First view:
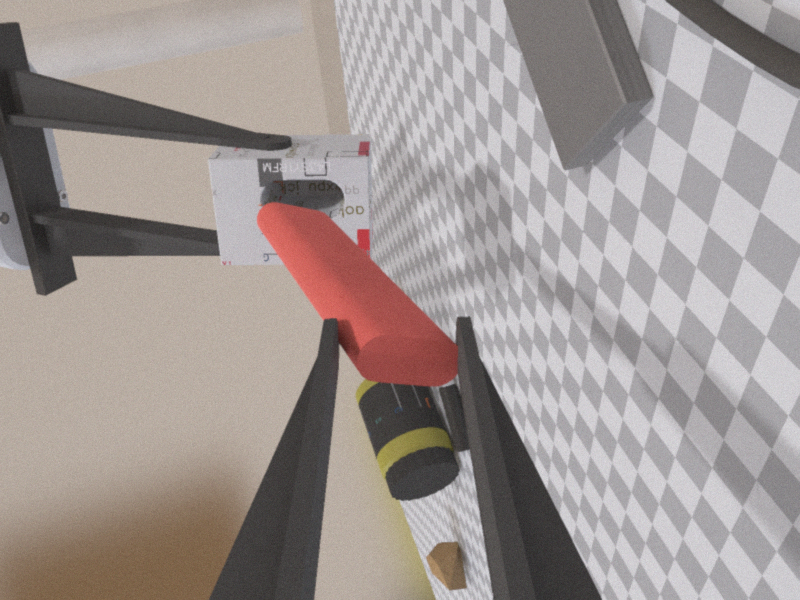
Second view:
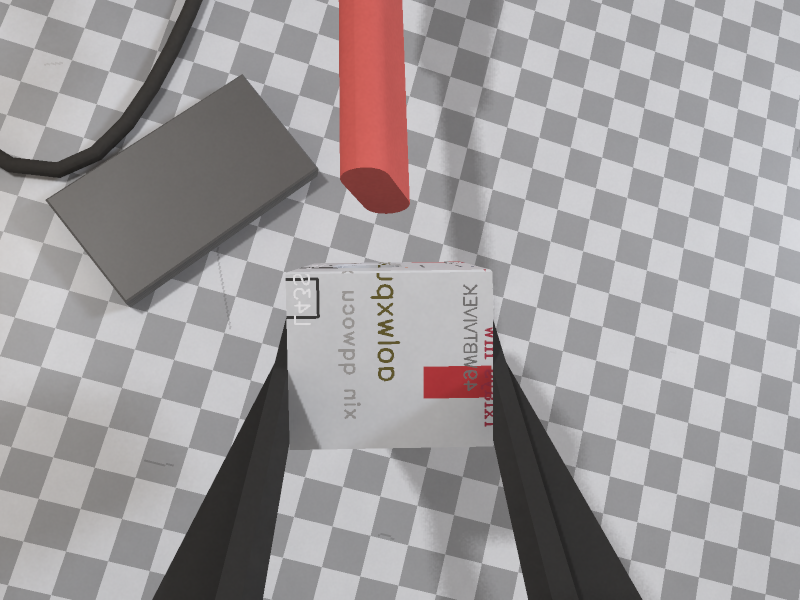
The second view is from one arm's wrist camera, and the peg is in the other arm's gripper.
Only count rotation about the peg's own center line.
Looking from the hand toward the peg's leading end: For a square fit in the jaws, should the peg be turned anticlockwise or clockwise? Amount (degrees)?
19° anticlockwise
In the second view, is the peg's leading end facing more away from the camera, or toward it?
toward
